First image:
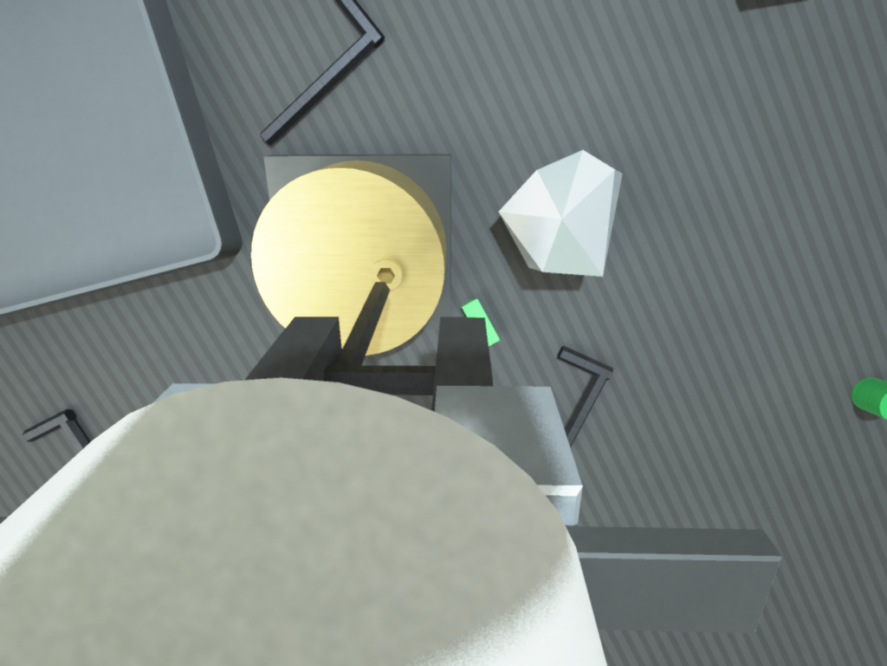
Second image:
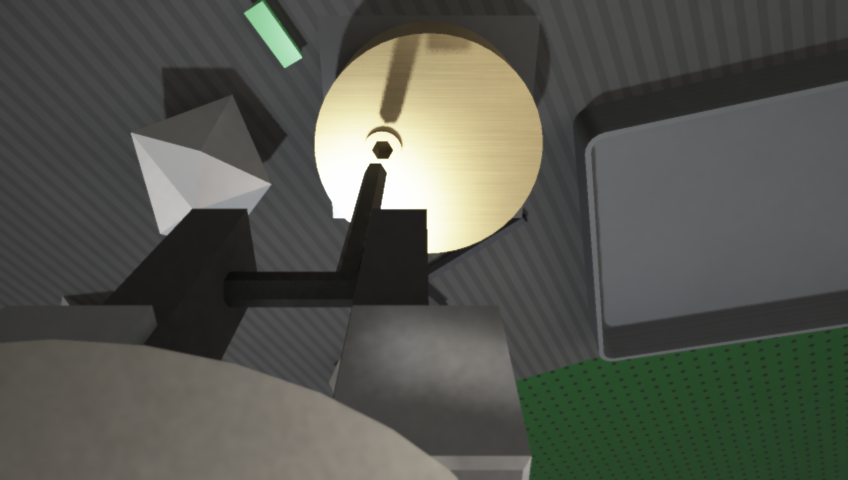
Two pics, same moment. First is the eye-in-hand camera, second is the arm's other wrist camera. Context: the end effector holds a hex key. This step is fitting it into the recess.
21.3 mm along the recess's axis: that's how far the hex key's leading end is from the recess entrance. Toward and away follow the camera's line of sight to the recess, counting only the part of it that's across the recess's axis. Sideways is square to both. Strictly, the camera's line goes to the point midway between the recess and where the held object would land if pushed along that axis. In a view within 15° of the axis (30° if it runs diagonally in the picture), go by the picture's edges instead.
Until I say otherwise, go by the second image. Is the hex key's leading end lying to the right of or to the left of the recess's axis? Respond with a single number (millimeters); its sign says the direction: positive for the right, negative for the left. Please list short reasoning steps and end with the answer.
Tip at (375, 172), recess at (382, 150)
Gap along the axis ≈ 21.3 mm
Pushed straight in, it lands at (380, 151)
Its miss has a component of 1.8 px to the left
Scale that way ≈ 2.71 px/mm
Offset = 1.8 / 2.71 = 0.7 mm
So: -0.7
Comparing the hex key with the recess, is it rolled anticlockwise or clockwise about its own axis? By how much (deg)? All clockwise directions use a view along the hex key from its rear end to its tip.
0 degrees
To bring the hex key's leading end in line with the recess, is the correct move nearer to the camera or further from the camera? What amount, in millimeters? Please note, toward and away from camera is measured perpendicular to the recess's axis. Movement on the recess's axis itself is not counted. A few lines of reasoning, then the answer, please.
The second image: tip at (375, 172), recess at (382, 150)
The first image: tip at (380, 289), recess at (385, 275)
Let g be the gap along the axis, d the offset away from the second image's camera, and s the offset to the right in the second image
s ≈ -0.7 mm
In the second image it looks 7.7 mm out along the axis: 0.32 g + 0.95 d = 7.7
In the first image it looks 5.9 mm out along the axis: 0.32 g - 0.93 d + 0.21 s = 5.9
Solving: g = 21.5 mm, d = 0.9 mm
So: 0.9 mm nearer
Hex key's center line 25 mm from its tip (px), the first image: (370, 312)
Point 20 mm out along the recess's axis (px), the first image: (379, 290)
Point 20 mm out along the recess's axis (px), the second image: (378, 169)
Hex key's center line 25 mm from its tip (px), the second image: (369, 201)
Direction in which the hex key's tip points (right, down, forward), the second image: [0.00, -0.45, 0.89]
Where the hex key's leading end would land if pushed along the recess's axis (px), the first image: (387, 274)
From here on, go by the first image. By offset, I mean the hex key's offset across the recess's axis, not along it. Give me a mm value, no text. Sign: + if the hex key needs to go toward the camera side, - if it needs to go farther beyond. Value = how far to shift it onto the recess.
-0.9
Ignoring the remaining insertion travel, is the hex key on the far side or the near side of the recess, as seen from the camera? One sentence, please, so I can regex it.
It is on the near side.
